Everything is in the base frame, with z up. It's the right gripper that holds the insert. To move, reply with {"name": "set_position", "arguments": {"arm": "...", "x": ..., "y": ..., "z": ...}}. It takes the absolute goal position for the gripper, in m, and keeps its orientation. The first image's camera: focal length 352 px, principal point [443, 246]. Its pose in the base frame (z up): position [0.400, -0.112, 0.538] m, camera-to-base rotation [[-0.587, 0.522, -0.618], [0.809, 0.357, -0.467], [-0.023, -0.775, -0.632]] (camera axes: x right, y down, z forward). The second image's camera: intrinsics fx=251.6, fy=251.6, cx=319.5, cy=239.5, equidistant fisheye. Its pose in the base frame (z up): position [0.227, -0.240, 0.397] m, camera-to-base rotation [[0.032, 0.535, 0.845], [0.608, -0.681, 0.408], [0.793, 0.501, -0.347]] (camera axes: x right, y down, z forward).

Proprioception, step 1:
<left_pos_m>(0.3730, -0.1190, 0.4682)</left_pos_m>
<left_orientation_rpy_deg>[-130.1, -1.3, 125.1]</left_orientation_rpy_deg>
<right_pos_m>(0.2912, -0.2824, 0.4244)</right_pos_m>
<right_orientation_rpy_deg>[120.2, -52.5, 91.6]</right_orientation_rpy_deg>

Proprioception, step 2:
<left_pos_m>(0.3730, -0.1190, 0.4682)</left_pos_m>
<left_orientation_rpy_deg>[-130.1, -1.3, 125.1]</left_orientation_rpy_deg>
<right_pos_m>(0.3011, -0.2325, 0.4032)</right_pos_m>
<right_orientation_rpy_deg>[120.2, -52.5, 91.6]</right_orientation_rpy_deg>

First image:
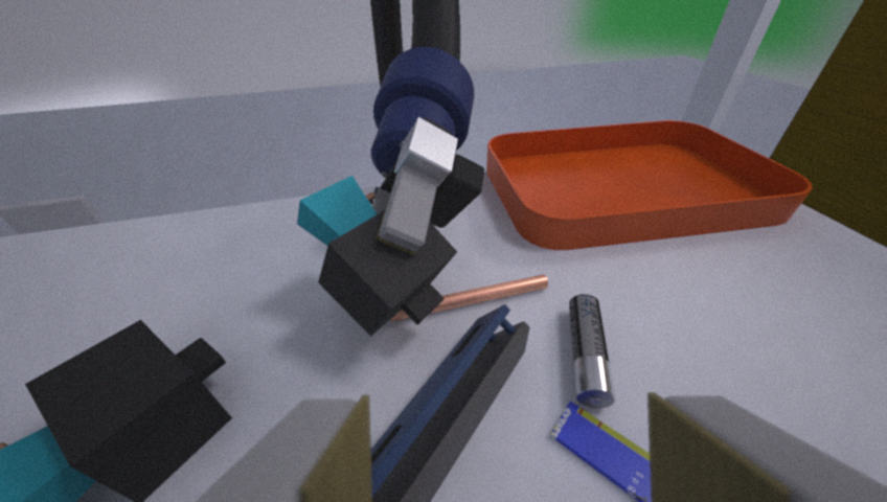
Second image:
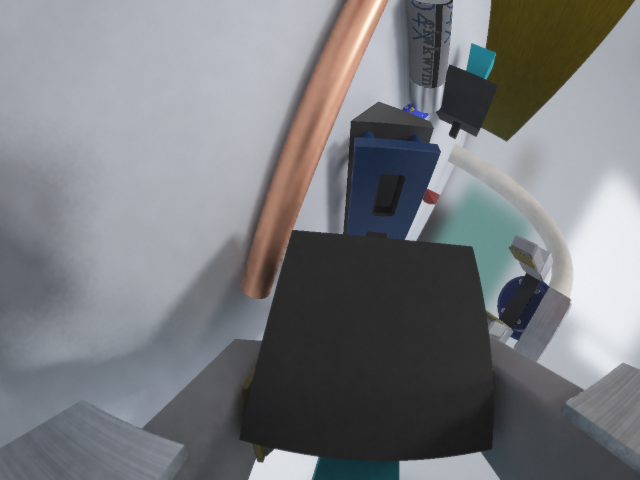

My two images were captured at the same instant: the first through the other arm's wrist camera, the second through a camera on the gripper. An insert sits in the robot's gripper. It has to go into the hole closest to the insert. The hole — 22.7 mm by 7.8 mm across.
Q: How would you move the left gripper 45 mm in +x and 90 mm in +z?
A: {"name": "set_position", "arguments": {"arm": "left", "x": 0.4180, "y": -0.1190, "z": 0.5582}}
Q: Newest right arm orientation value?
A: [120.2, -52.5, 91.6]
